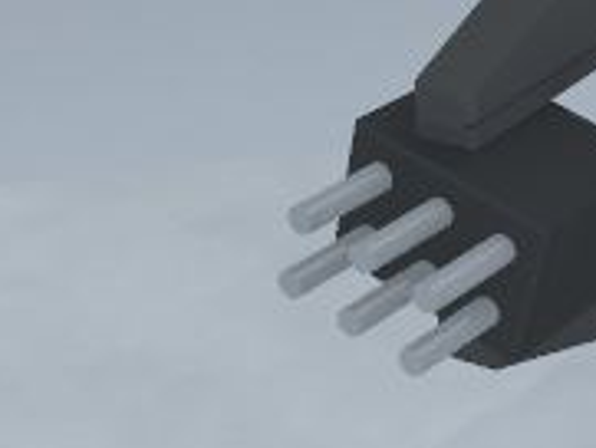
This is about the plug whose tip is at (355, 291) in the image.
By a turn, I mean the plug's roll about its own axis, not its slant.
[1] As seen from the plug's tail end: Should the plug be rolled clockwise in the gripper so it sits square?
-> yes
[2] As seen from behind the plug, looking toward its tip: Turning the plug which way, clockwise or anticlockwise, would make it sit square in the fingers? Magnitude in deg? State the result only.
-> clockwise, 17.4°
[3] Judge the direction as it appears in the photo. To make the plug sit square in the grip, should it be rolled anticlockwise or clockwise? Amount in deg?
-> anticlockwise, 17.4°
